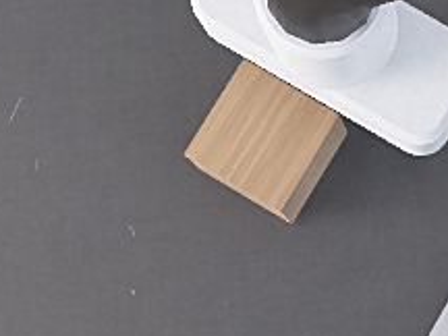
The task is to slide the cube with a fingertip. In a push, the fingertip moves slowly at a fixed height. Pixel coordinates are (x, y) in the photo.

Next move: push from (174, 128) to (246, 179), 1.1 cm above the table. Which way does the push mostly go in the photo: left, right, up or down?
right

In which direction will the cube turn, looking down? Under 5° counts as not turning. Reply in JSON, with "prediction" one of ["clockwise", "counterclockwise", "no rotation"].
{"prediction": "counterclockwise"}
